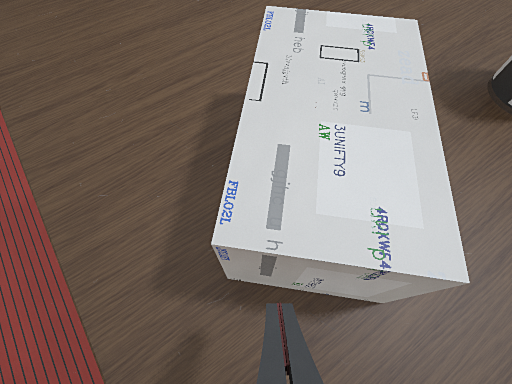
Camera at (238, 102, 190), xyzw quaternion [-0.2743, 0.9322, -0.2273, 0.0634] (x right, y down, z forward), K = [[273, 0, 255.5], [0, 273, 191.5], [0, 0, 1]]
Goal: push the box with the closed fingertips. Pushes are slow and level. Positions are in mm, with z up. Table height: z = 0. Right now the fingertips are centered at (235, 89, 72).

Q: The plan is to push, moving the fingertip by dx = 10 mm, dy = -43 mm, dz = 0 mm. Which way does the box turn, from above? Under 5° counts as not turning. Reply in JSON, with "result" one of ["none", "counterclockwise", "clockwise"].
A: {"result": "none"}
